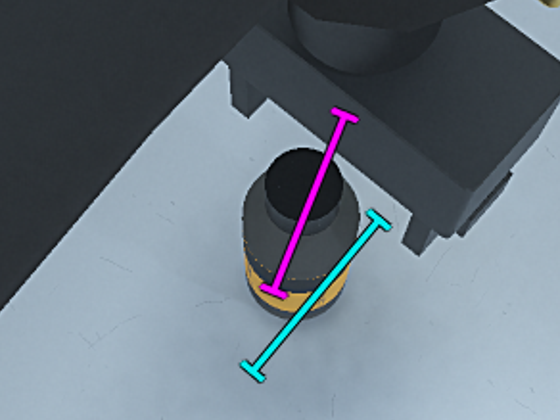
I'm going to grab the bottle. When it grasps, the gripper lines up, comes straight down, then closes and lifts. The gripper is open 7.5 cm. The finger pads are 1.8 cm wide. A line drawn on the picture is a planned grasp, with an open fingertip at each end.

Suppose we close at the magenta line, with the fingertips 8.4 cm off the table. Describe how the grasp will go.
It's held firmly, and lifts cleanly.
